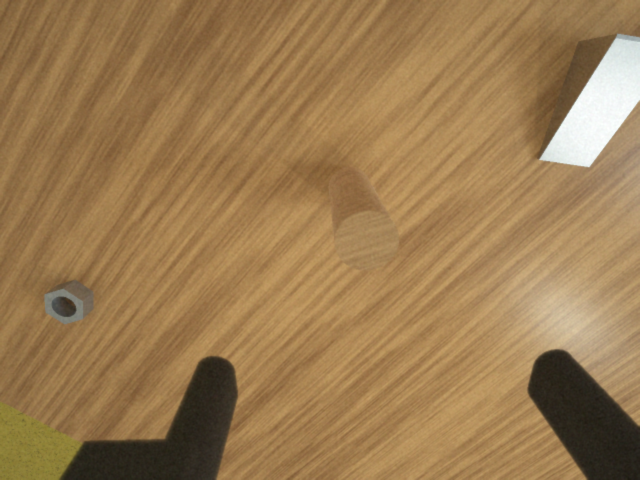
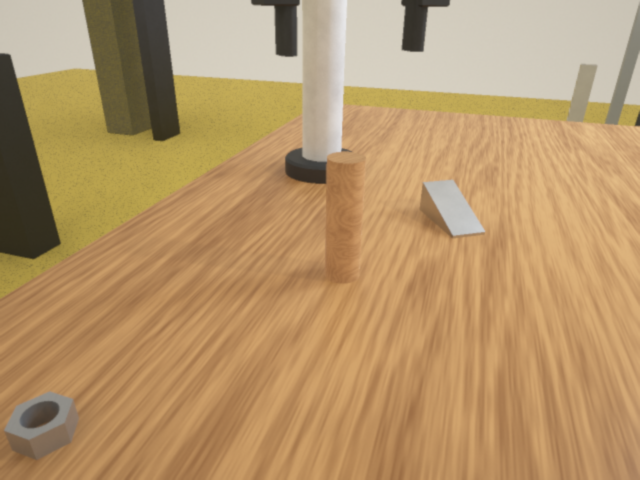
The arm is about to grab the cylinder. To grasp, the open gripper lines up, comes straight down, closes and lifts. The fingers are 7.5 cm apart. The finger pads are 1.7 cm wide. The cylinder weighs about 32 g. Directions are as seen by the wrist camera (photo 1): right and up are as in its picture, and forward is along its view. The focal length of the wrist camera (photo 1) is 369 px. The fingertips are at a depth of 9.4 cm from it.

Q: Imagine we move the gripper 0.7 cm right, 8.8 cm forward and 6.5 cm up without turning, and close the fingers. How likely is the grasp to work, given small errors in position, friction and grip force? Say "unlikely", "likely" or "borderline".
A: borderline
